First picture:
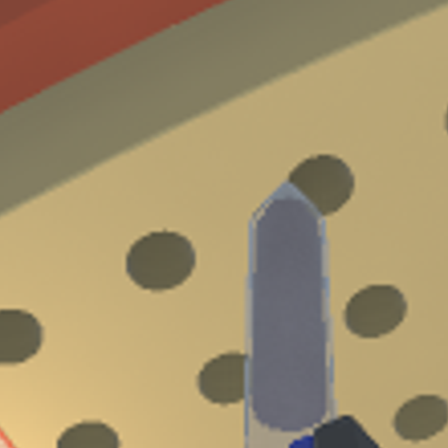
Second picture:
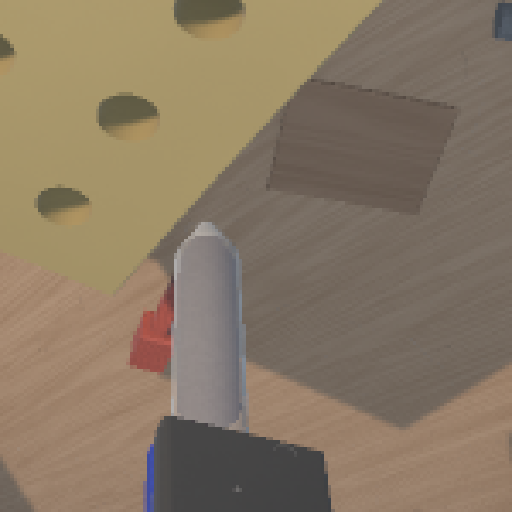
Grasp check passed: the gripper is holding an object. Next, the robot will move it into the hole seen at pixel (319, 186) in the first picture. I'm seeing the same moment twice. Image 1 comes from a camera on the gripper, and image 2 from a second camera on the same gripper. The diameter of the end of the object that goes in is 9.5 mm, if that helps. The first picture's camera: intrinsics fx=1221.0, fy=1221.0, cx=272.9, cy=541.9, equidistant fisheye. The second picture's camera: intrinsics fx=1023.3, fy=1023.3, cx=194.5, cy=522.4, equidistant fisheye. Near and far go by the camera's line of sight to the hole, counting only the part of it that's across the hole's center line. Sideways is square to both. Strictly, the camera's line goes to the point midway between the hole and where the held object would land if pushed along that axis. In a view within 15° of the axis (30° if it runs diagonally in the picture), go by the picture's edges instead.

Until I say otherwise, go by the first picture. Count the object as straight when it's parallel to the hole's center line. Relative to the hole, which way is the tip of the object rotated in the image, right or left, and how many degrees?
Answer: Right, 14 degrees
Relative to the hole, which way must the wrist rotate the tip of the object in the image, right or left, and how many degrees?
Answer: Left, 14 degrees
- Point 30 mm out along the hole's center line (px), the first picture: [376, 297]
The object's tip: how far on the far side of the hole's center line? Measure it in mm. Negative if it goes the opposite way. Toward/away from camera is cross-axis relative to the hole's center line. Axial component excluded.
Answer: -14.7
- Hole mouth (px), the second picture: [128, 118]
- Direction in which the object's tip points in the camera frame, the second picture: [0.00, -0.79, 0.62]
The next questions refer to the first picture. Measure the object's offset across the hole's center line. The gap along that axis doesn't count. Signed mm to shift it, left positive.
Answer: -4.2 mm
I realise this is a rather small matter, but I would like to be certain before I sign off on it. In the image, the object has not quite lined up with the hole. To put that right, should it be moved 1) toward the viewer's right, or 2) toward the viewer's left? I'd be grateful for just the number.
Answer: 1
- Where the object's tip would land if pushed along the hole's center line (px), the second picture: [218, 138]
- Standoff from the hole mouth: 20.4 mm
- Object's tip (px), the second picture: [206, 227]
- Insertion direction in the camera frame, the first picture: [-0.21, -0.70, 0.68]
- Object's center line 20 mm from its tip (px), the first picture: [288, 288]
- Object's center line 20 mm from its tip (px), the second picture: [208, 310]
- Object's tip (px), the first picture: [286, 189]
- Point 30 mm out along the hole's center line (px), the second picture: [98, 253]
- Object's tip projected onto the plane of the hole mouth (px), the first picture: [254, 121]
